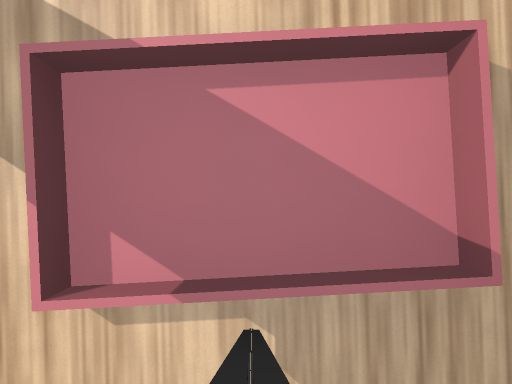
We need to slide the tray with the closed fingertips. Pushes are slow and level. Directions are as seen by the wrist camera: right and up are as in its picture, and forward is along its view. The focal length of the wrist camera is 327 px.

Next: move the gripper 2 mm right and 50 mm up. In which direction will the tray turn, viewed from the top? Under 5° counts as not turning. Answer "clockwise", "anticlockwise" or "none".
none
